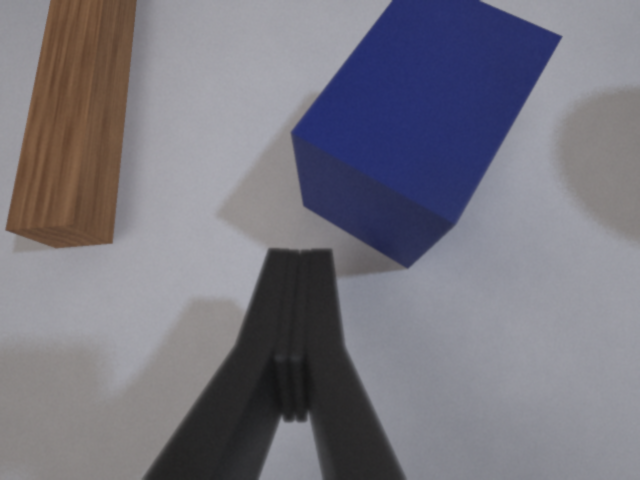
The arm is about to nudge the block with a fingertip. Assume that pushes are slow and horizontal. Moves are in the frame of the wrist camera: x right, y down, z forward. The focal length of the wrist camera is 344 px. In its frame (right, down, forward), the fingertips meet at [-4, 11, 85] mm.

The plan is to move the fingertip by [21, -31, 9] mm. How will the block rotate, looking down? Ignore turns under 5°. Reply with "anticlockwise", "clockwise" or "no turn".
no turn

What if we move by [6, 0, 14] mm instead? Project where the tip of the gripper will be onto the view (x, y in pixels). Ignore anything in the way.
[325, 277]

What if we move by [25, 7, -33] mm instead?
[455, 358]

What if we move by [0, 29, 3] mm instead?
[302, 394]
